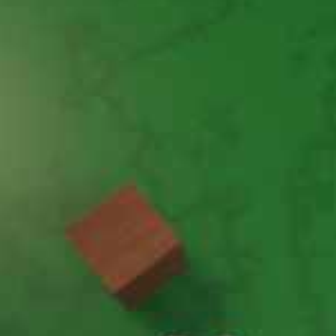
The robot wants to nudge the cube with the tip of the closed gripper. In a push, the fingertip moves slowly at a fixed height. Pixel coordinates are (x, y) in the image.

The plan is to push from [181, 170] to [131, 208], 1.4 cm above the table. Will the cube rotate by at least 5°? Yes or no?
Yes
